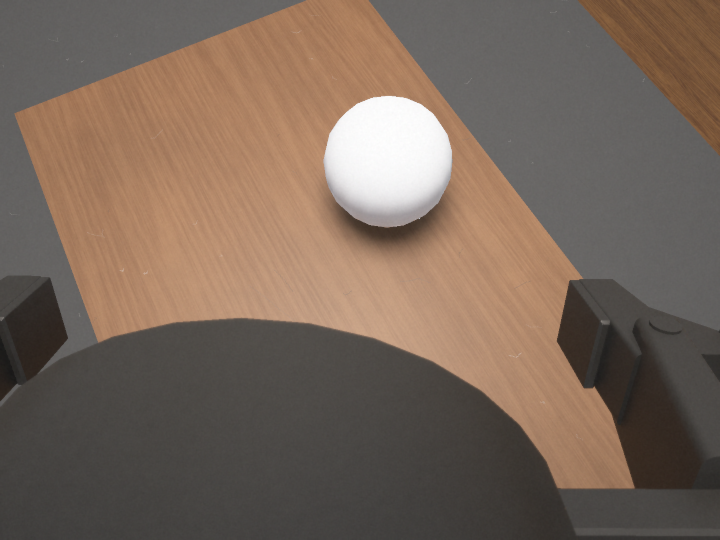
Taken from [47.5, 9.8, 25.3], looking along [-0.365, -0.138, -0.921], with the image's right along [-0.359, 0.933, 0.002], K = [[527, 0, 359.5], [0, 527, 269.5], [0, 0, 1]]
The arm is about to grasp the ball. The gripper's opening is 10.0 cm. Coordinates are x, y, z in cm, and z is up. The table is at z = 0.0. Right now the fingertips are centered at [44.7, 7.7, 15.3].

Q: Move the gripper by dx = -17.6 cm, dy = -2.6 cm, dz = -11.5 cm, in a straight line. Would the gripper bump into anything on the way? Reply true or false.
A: true

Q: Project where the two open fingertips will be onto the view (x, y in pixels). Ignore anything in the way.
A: [319, 67] and [508, 68]

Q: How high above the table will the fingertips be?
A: 3.8 cm

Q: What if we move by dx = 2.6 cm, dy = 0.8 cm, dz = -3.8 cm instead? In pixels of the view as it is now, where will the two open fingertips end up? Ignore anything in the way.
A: [107, 461] and [514, 464]
